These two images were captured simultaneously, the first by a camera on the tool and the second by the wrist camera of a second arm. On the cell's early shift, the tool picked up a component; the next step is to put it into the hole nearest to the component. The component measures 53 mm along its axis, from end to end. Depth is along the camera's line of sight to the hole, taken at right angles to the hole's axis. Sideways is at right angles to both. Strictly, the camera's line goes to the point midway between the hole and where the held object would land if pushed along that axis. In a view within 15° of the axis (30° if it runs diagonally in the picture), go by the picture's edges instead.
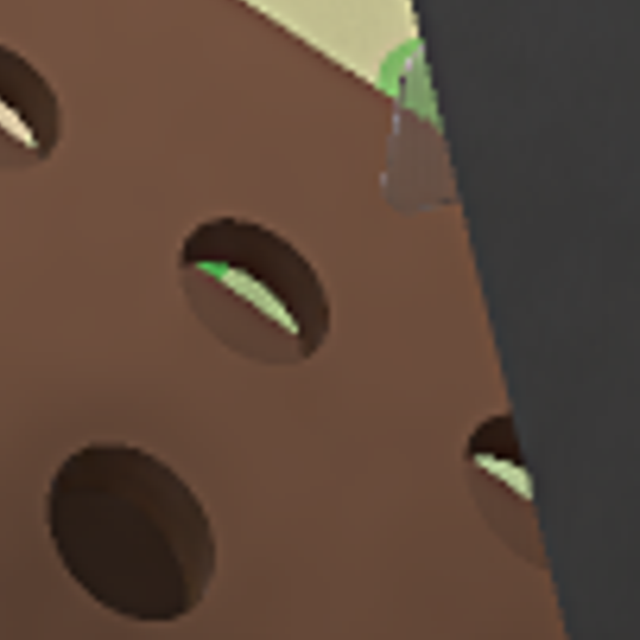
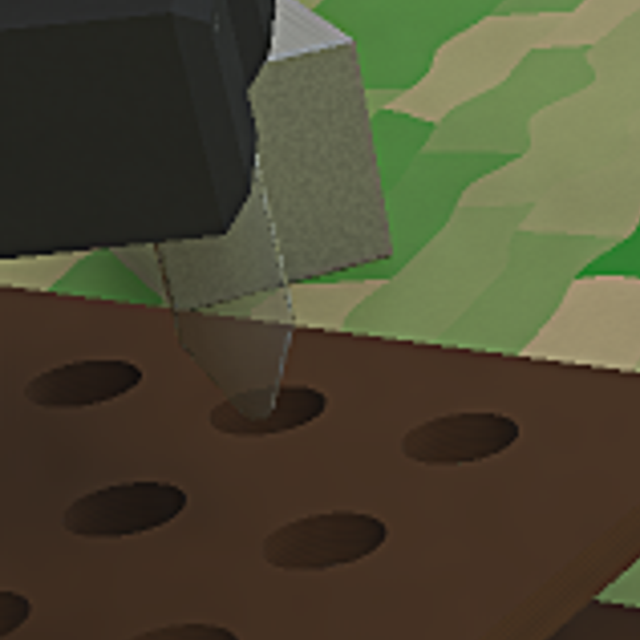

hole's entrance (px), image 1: [254, 290]
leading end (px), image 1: [398, 198]
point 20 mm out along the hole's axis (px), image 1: [379, 72]
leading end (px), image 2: [257, 412]
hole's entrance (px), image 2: [324, 541]
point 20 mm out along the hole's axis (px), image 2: [277, 307]
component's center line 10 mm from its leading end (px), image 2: [229, 300]
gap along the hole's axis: 13.1 mm
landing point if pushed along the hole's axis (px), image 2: [288, 564]
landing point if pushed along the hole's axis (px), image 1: [314, 337]
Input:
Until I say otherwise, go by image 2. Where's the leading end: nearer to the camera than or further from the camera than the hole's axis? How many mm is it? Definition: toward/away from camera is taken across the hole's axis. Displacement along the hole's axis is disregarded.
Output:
nearer, 3.0 mm
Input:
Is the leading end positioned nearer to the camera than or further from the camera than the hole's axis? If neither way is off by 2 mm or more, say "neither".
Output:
nearer
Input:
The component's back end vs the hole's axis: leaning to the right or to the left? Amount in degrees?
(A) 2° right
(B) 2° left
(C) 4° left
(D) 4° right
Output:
B
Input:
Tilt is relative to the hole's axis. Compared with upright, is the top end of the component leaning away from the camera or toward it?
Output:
toward
